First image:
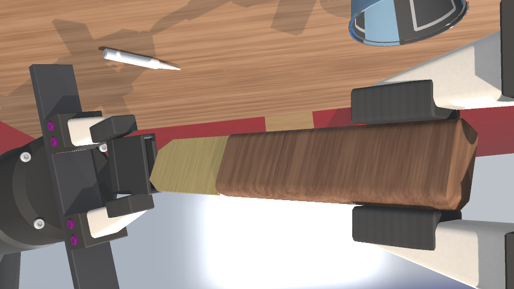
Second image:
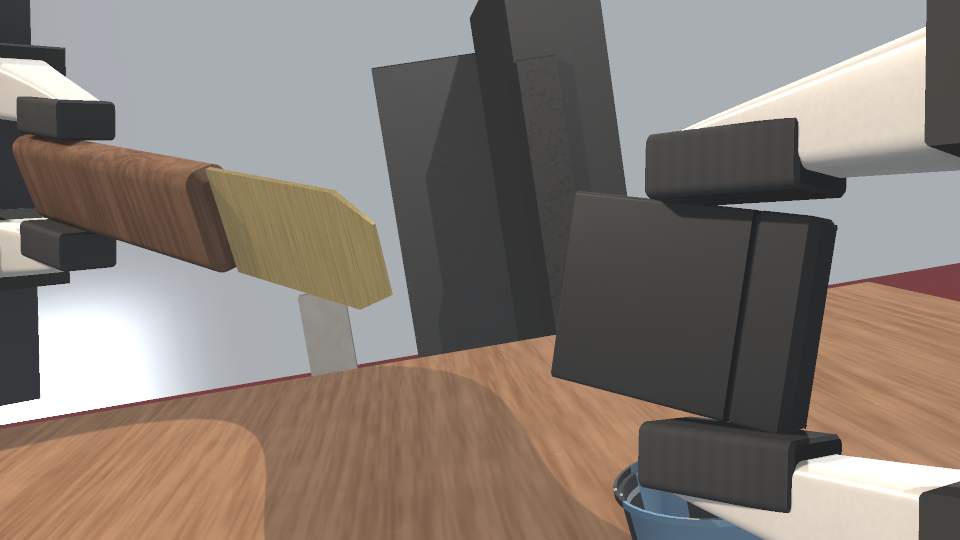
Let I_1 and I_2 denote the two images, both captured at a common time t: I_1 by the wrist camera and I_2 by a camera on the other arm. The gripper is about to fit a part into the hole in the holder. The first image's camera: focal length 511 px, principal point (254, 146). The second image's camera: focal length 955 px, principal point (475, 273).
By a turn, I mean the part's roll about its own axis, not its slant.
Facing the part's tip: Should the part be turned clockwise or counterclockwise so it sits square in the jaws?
Clockwise
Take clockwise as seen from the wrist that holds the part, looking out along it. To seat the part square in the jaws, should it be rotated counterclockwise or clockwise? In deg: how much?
Counterclockwise, 20.2 degrees
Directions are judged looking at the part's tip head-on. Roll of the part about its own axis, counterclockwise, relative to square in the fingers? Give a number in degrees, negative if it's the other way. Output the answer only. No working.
20.2
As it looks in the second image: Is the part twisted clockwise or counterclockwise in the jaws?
Counterclockwise
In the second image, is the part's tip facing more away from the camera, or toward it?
Toward
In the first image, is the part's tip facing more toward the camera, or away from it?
Away
